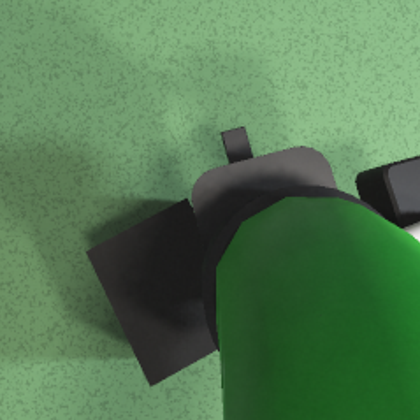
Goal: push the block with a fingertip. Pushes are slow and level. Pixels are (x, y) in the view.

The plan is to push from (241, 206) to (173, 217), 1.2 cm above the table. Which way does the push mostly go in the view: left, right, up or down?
left

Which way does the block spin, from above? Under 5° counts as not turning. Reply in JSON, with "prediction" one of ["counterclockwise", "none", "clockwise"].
{"prediction": "counterclockwise"}
